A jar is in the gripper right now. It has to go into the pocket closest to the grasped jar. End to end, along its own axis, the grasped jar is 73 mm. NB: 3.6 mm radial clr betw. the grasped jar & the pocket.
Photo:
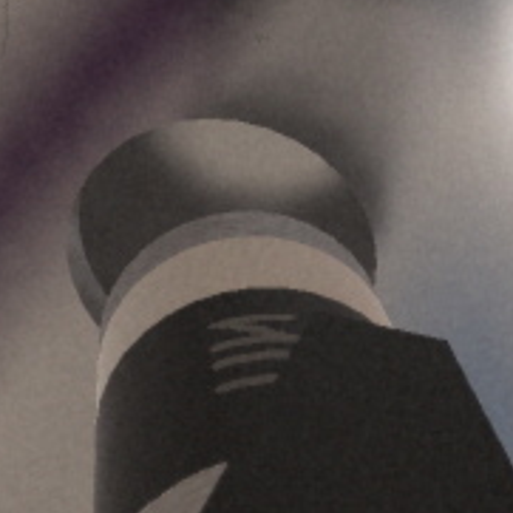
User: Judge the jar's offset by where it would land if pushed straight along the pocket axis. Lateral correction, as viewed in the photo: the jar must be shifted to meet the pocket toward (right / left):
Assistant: Left

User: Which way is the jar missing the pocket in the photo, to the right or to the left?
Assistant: It's missing it to the right.

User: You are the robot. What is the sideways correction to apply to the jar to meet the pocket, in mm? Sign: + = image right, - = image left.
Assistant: -4.5 mm

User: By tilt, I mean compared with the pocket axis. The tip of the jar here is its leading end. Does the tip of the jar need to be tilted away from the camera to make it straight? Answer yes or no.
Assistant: no

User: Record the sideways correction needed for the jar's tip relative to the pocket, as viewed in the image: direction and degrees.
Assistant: Right, 9.7°

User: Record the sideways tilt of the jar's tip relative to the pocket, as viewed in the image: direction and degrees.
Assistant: Left, 9.7°
